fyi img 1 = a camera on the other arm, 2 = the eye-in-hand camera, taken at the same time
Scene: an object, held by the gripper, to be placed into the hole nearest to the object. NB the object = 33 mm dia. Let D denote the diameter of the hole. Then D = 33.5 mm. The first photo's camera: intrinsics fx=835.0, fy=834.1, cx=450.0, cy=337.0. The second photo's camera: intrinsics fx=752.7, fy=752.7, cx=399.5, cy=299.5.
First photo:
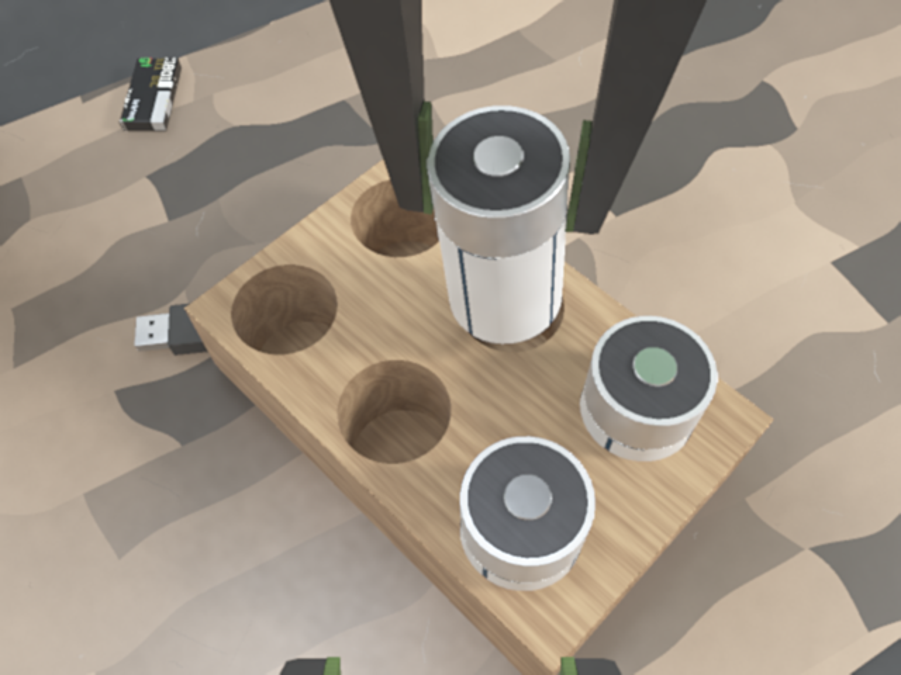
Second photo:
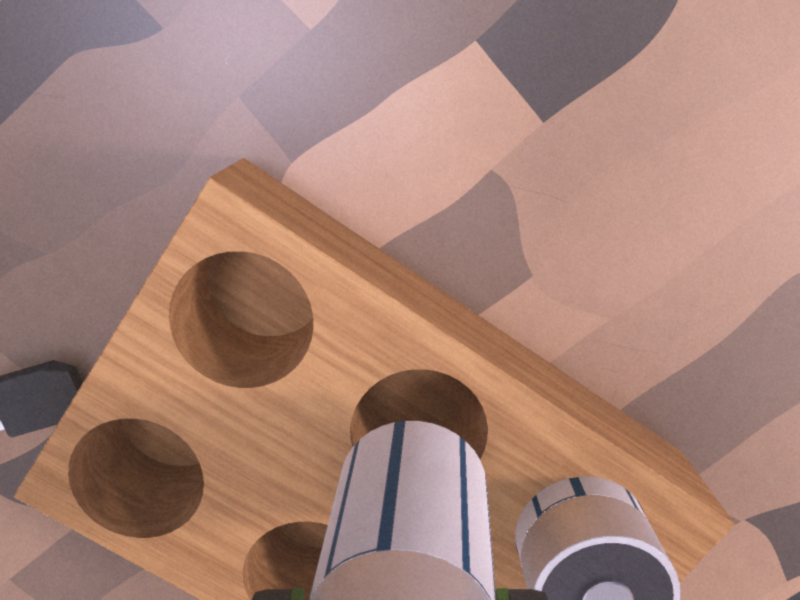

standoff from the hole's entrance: 14 mm
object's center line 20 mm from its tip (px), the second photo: [408, 540]
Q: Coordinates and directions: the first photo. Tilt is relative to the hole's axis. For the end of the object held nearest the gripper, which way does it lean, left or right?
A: left
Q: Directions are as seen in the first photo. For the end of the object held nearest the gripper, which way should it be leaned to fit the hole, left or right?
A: right
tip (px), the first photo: [505, 294]
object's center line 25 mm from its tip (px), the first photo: [502, 246]
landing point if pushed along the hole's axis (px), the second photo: [412, 453]
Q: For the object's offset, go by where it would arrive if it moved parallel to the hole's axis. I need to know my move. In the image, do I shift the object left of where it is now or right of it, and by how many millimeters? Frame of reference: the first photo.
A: Right of it, 2 mm
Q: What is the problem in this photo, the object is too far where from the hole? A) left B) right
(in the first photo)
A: A
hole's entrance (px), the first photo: [510, 305]
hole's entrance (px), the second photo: [419, 433]
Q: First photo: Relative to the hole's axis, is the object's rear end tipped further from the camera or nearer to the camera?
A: nearer
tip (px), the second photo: [413, 484]
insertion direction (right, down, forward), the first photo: [0.02, 0.50, 0.87]
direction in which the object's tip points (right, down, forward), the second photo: [0.06, -0.33, 0.94]
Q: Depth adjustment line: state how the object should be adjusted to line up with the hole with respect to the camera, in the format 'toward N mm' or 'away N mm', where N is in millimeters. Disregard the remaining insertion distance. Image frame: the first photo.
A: away 5 mm
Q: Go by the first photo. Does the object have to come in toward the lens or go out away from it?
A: out
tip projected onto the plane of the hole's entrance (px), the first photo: [503, 319]
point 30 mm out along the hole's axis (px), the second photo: [422, 501]
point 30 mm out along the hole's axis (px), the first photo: [515, 249]
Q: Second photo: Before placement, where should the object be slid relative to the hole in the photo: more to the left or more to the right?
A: It should be slid more to the right.
